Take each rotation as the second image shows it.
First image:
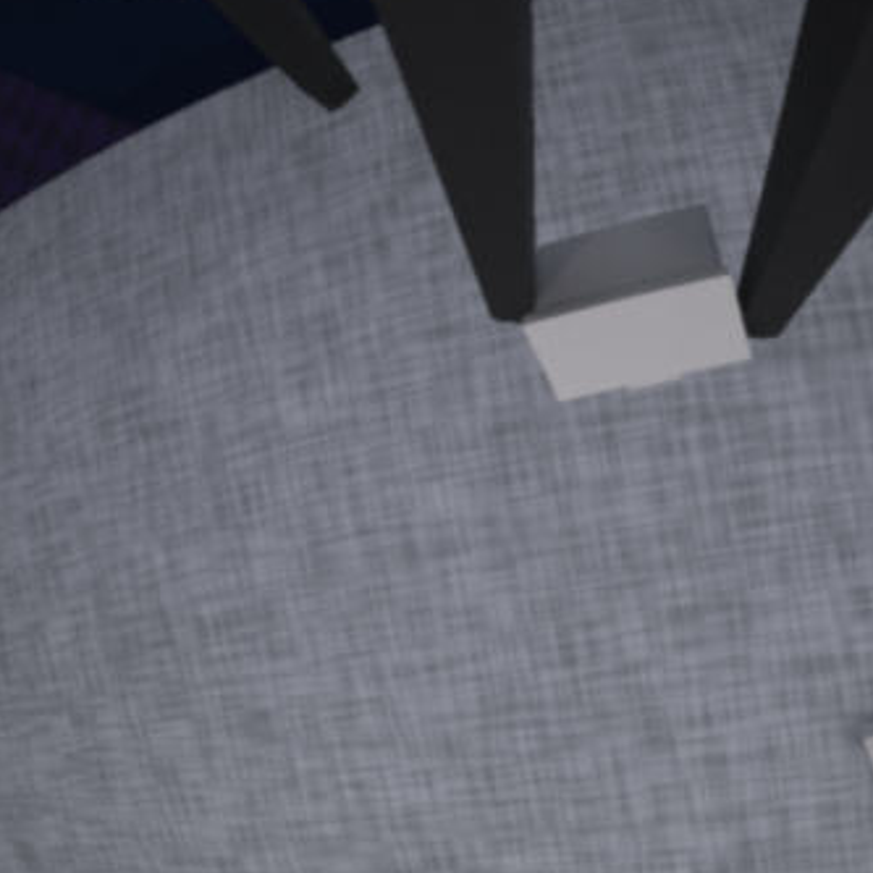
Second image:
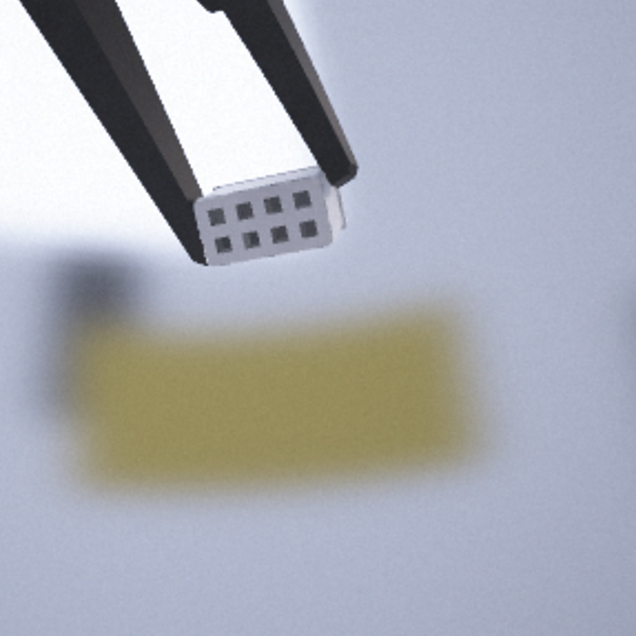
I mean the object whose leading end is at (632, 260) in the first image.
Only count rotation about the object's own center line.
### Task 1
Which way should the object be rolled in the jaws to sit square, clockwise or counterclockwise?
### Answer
Counterclockwise

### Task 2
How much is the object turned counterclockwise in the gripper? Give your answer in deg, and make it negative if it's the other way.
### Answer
-21
